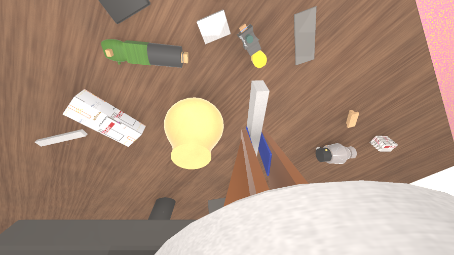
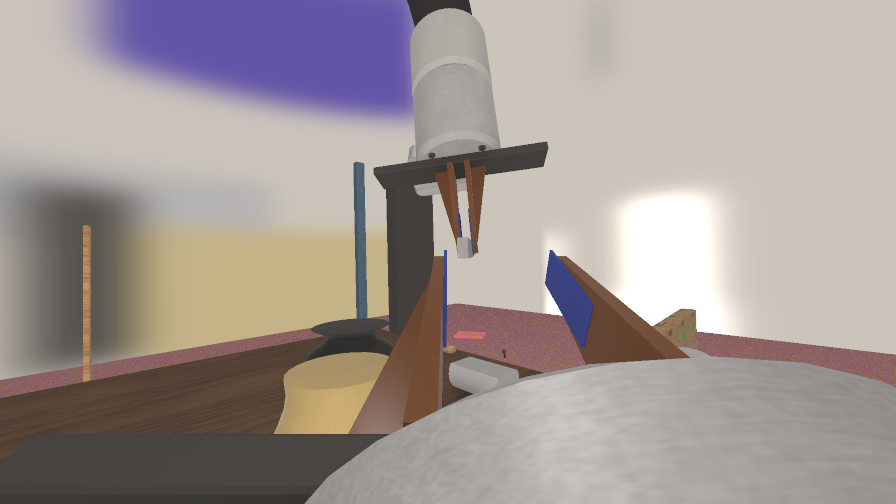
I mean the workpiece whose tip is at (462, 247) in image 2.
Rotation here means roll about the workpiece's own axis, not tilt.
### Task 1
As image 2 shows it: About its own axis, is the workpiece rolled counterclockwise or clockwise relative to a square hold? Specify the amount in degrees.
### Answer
Clockwise, 5°
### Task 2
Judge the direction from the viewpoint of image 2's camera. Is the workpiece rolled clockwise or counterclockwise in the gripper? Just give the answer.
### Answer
Clockwise
